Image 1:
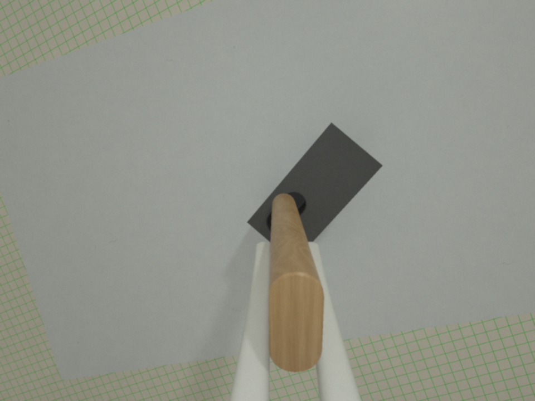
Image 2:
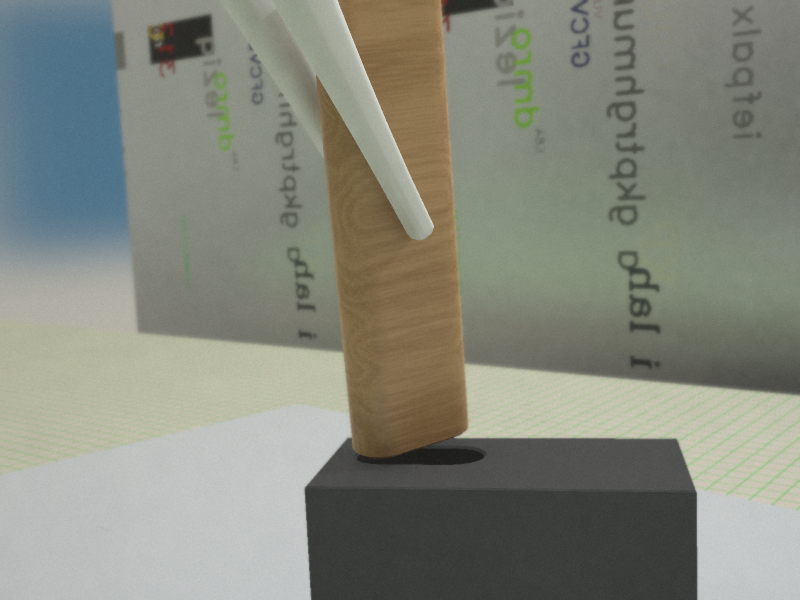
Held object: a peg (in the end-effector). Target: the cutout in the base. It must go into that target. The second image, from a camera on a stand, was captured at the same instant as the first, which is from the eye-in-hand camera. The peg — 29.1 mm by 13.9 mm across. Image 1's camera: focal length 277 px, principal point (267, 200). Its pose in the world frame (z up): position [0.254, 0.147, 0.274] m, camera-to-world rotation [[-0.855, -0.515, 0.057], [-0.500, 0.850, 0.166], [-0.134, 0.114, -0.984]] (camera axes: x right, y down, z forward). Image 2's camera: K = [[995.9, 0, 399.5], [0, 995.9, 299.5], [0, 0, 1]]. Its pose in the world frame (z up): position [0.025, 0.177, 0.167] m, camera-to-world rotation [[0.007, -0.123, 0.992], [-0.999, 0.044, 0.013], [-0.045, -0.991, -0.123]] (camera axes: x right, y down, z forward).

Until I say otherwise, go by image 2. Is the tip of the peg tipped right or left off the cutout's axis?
Right
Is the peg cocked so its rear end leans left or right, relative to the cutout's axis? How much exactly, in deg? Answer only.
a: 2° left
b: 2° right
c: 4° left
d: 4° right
a
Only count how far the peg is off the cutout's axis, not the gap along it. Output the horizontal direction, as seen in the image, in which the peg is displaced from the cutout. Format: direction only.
left
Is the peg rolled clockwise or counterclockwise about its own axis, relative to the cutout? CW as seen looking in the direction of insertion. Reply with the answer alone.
Counterclockwise
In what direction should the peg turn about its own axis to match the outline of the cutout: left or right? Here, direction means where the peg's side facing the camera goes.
Left
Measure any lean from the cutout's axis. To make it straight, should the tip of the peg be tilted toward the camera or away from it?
The tip should be tilted 8° toward the camera.
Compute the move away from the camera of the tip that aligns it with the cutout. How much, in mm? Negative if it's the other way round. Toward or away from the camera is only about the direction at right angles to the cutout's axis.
0
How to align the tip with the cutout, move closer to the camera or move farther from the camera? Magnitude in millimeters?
0 mm
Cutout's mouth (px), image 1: (286, 213)
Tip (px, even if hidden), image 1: (283, 216)
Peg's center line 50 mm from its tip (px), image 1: (287, 247)
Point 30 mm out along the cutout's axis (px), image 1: (282, 222)
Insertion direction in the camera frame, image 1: [0.13, -0.11, 0.98]
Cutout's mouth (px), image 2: (419, 454)
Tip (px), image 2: (411, 437)
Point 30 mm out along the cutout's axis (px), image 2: (414, 326)
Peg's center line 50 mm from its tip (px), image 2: (394, 226)
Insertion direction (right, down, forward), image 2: [0.05, 0.99, 0.12]
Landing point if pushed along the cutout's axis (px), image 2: (412, 454)
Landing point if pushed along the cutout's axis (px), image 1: (284, 215)
